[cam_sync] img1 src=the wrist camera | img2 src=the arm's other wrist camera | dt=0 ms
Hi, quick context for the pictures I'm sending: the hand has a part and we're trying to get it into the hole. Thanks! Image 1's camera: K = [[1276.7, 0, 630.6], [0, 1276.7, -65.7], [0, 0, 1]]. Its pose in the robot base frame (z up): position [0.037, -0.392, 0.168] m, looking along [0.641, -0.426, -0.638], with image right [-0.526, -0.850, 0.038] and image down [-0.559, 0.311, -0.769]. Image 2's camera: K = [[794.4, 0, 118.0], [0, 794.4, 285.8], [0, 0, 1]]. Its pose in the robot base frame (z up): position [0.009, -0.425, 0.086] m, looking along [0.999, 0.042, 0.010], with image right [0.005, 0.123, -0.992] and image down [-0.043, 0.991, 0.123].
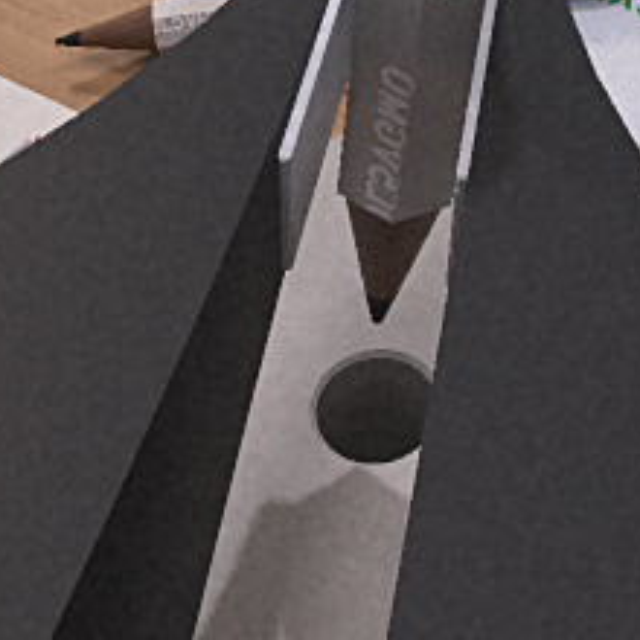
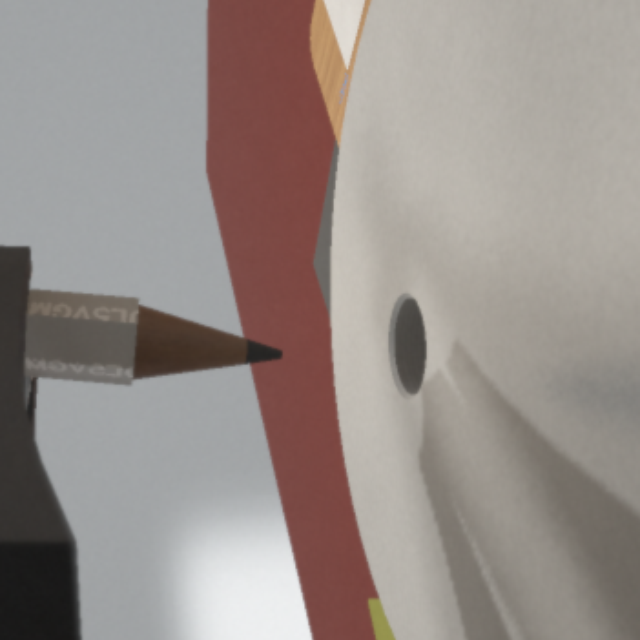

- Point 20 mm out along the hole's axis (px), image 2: (237, 345)

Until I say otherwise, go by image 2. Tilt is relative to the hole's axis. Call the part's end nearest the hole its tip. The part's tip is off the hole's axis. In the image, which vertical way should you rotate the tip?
Up

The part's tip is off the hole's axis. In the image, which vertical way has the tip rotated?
Down
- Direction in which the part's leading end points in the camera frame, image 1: [-0.20, 0.83, 0.52]

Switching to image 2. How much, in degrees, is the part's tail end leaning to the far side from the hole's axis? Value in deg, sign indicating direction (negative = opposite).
1
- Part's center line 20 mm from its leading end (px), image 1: (401, 150)
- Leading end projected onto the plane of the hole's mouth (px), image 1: (372, 418)
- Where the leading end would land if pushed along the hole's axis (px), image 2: (409, 354)
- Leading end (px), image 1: (377, 319)
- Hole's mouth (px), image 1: (377, 405)
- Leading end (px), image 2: (281, 354)

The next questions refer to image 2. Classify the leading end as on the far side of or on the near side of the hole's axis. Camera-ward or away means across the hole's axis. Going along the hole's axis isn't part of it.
Near side
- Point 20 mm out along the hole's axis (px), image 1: (384, 269)
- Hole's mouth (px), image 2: (406, 346)
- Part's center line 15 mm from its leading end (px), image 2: (154, 343)
